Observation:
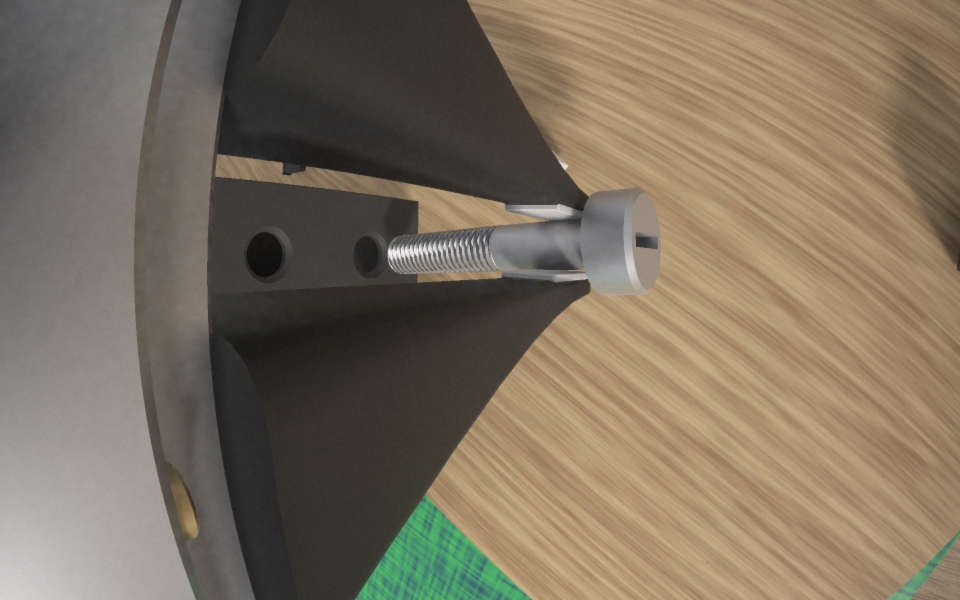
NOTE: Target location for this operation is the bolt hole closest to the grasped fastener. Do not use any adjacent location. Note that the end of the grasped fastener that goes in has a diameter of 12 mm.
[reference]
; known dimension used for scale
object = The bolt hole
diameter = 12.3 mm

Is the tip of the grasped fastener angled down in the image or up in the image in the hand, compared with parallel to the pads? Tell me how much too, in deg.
down, 5°
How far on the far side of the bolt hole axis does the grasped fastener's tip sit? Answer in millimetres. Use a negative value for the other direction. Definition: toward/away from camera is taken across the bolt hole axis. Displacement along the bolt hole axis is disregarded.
+5
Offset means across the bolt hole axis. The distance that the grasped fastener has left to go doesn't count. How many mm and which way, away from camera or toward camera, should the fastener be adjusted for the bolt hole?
5 mm toward the camera.
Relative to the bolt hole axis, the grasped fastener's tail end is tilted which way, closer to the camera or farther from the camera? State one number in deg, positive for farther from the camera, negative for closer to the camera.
-4
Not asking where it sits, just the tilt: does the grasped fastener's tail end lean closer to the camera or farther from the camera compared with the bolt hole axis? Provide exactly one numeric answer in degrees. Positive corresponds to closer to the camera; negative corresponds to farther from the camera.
+4
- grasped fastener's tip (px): [400, 255]
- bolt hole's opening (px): [371, 254]
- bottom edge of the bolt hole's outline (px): [371, 274]
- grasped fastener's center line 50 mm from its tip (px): [538, 246]
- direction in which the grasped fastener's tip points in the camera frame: [-0.79, -0.01, 0.61]
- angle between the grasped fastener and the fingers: 82°
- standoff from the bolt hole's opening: 9 mm
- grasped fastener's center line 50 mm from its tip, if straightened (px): [546, 255]
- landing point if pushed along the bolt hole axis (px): [381, 255]
